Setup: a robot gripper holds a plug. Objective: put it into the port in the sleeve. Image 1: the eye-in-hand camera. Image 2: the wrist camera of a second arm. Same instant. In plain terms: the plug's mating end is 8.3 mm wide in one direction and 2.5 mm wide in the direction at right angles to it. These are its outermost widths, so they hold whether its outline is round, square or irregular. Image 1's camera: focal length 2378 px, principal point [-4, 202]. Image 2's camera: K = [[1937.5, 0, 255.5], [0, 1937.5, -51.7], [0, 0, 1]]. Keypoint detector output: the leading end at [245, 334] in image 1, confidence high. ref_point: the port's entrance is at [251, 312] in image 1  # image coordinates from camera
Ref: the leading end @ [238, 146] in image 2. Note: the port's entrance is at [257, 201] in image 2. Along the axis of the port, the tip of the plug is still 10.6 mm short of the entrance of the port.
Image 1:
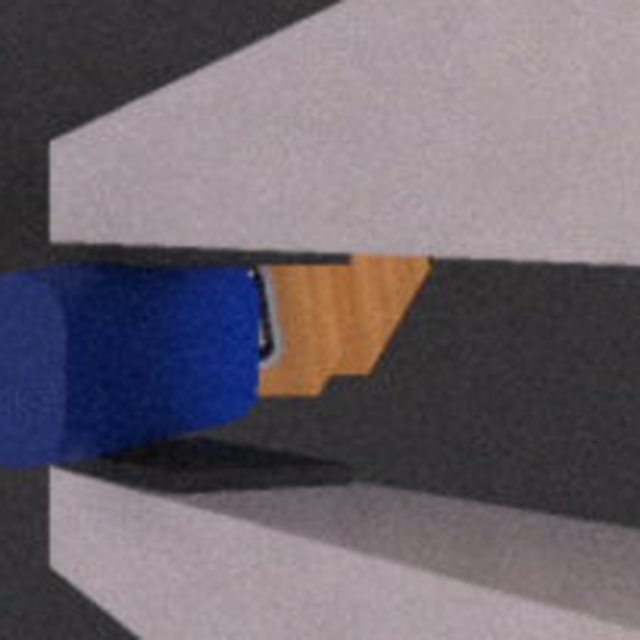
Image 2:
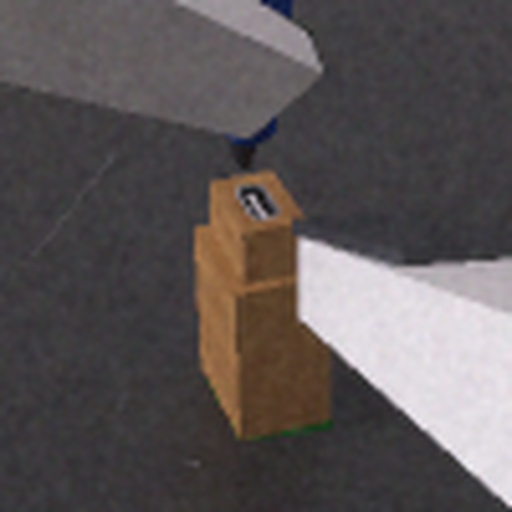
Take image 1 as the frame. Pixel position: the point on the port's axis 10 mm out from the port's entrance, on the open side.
[215, 363]
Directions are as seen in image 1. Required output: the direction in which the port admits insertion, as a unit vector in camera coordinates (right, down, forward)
[0.38, -0.37, 0.85]
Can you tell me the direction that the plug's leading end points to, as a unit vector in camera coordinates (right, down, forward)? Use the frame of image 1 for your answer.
[0.42, 0.00, 0.91]
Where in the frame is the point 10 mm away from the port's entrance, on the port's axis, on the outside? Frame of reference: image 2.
[254, 137]
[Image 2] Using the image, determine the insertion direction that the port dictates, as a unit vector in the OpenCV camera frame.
[0.03, 0.92, 0.38]
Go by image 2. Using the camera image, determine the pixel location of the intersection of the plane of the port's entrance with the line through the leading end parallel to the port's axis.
[241, 214]
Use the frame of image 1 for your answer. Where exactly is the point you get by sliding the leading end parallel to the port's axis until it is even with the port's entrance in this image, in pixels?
[282, 281]
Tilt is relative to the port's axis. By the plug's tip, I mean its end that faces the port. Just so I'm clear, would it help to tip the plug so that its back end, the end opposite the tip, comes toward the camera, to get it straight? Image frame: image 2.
No
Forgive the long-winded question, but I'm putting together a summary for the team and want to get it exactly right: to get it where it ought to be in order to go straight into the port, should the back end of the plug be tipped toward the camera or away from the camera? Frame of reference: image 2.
Away
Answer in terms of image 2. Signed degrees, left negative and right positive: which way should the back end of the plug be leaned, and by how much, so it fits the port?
-6.1°
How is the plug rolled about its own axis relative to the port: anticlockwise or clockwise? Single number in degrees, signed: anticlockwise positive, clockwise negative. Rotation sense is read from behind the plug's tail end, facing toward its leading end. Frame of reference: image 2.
-1.9
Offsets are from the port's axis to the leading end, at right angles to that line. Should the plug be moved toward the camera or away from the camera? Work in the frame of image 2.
away from the camera
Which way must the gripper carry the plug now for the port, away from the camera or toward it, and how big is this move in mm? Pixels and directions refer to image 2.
Away from the camera, 4 mm.
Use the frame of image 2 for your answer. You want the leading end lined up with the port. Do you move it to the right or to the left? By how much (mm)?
2 mm right
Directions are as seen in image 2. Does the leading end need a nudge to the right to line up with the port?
Yes
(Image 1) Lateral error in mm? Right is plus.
3 mm
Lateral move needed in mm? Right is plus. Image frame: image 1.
-3 mm
